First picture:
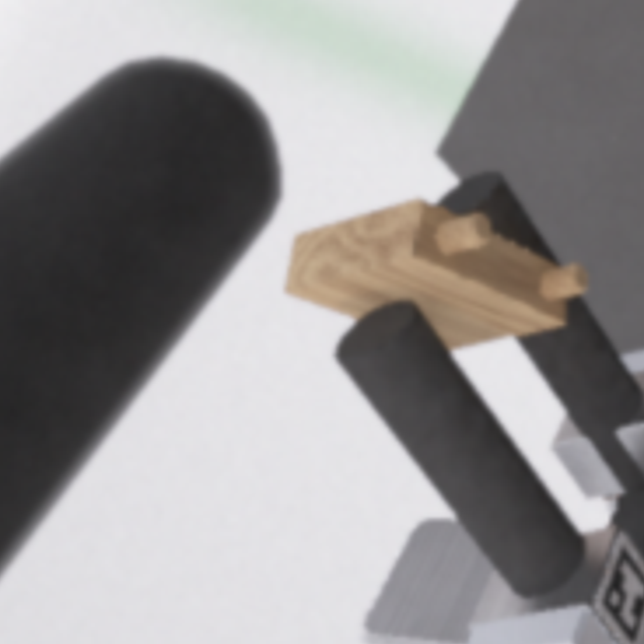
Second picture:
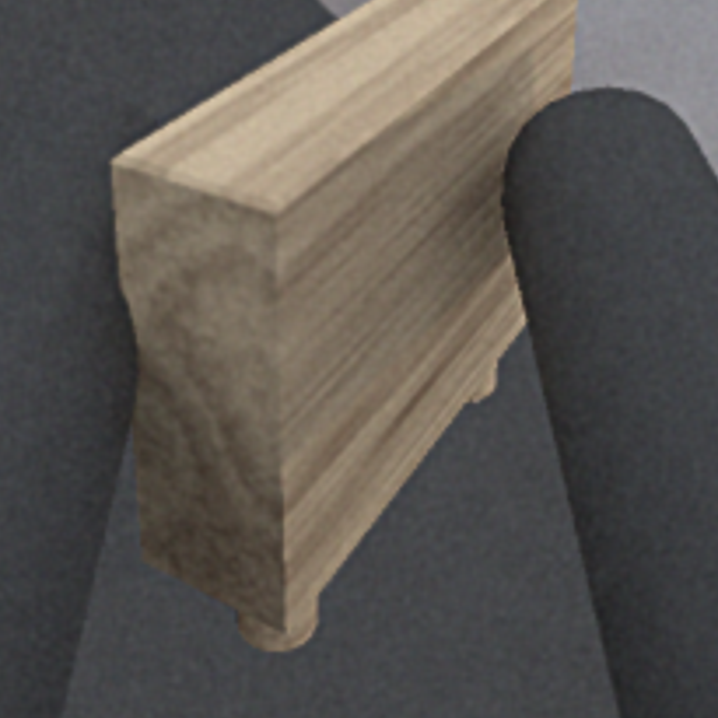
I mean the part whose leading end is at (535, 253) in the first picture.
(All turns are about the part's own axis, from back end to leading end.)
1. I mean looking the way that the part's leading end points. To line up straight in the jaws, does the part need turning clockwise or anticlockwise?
anticlockwise
